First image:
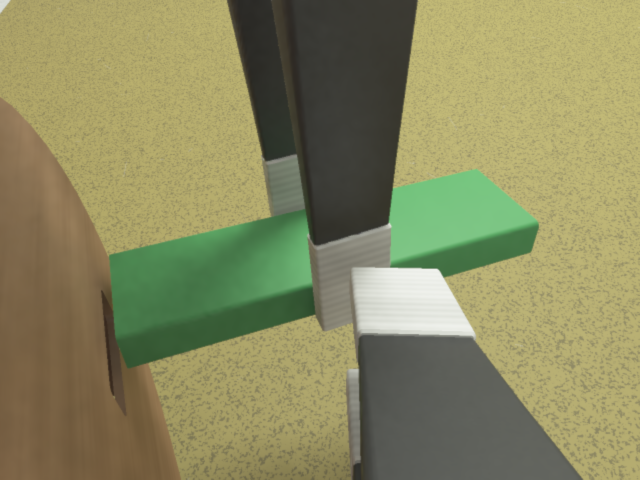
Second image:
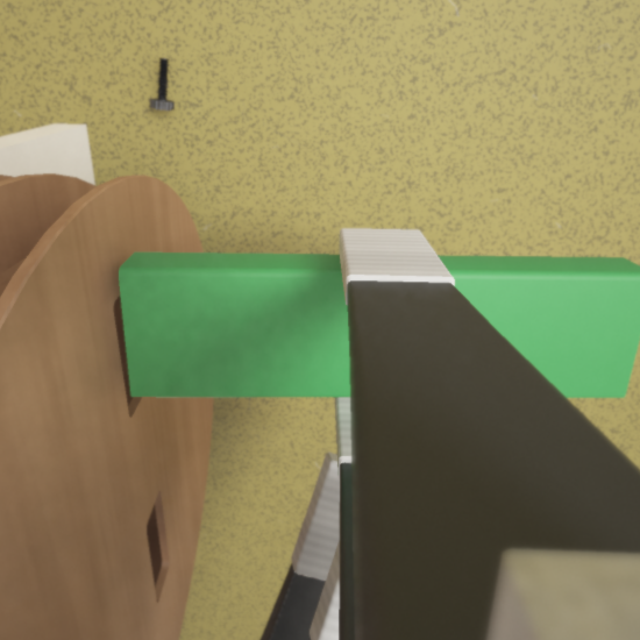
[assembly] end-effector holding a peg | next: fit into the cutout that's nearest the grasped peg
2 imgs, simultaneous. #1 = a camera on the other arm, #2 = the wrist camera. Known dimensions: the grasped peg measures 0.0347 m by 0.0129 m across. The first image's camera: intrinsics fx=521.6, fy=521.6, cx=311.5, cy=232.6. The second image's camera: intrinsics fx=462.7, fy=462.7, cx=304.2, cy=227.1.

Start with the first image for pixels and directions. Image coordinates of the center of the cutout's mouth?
[113, 349]

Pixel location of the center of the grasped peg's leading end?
[118, 308]

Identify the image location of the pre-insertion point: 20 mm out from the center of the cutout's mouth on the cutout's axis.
[187, 325]

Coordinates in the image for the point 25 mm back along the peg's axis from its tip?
[208, 284]

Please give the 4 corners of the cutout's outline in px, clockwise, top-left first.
[100, 286], [115, 316], [127, 419], [110, 391]

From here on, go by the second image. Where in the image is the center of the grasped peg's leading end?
[134, 324]

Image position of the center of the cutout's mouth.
[131, 349]

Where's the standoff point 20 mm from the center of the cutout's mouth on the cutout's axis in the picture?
[206, 351]

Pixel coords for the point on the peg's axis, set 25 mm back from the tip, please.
[234, 324]

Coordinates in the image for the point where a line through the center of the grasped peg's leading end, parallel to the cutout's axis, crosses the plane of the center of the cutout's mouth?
[120, 323]

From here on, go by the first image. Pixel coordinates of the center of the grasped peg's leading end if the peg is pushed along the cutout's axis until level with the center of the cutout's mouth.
[105, 312]

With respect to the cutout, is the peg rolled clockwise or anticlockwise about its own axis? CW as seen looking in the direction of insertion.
Clockwise

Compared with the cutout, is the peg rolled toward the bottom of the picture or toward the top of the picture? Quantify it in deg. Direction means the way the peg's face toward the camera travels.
3 deg up

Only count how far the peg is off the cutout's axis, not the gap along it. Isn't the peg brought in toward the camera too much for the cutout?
No

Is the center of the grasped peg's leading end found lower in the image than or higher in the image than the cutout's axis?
Higher

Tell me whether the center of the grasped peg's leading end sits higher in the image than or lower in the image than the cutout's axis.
Higher

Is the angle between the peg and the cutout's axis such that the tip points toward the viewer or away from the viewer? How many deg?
2 deg toward

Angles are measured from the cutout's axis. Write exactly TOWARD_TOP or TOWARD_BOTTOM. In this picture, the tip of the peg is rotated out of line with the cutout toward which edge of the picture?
TOWARD_TOP

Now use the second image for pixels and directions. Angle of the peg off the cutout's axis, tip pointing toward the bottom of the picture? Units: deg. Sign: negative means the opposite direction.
+1

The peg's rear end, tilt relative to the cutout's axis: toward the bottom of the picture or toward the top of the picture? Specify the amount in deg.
1 deg up
